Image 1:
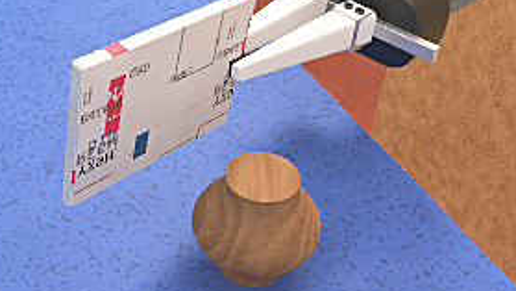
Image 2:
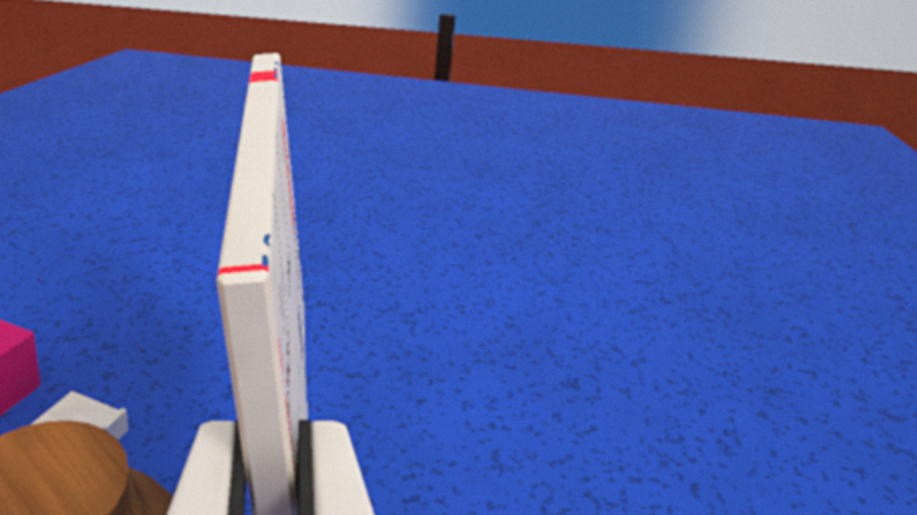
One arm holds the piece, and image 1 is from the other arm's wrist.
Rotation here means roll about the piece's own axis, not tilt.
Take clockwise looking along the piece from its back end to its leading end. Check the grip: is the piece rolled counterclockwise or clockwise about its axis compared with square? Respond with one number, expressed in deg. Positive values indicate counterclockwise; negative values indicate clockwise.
6.8

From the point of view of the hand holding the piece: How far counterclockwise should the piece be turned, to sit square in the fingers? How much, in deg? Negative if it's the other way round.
-6.8

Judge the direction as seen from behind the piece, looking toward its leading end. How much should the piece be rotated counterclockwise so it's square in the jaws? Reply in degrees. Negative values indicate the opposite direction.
-6.8
